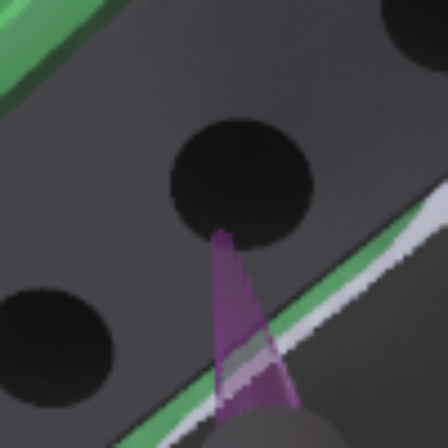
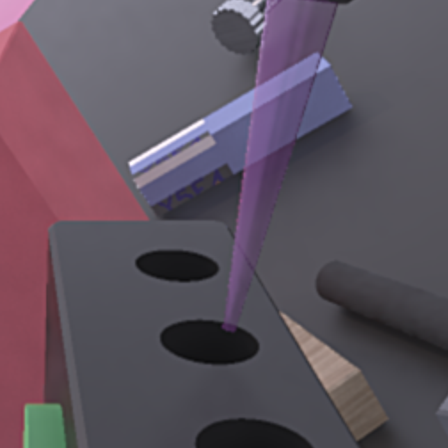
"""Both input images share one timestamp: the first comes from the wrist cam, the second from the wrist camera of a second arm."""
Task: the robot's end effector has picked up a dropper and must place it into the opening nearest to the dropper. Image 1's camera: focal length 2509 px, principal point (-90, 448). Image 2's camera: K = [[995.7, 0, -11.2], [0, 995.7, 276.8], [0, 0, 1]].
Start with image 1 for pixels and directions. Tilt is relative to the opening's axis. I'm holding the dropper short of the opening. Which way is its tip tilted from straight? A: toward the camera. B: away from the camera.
B
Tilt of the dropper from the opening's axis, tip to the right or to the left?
left
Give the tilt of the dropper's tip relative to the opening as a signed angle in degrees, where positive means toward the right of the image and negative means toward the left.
-11°
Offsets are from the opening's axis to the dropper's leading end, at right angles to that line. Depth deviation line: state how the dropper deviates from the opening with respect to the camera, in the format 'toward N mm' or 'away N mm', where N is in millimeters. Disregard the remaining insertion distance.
away 3.3 mm
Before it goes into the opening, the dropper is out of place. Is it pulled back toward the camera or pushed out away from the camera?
Pushed out
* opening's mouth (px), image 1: (241, 185)
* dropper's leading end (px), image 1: (220, 237)
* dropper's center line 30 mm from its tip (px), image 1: (261, 424)
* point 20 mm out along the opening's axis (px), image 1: (215, 296)
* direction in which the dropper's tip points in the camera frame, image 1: [0.01, -0.50, 0.87]
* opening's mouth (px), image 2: (209, 341)
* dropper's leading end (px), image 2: (229, 329)
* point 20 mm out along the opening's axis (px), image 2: (226, 176)
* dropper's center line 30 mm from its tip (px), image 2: (290, 56)
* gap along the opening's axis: 3.2 mm
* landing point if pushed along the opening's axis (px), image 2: (226, 354)
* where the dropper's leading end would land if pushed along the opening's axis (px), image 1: (224, 220)
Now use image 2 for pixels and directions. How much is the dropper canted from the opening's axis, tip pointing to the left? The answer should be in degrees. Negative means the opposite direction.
6
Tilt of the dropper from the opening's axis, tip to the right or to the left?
left
